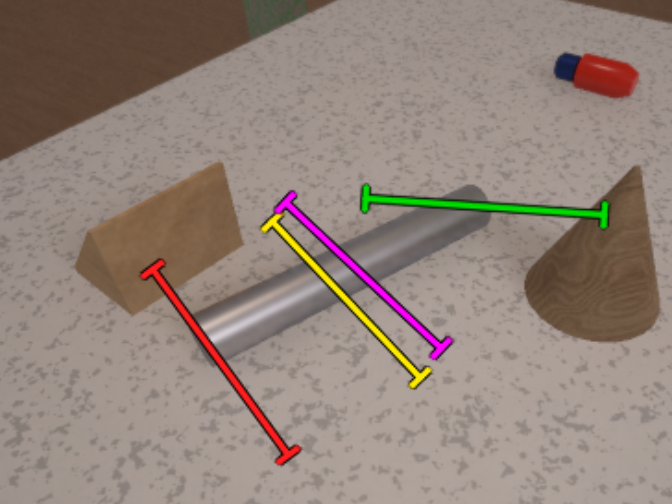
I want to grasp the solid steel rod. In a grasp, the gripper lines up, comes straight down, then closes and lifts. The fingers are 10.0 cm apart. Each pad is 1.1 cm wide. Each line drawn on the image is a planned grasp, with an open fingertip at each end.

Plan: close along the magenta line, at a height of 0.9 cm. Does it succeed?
Yes
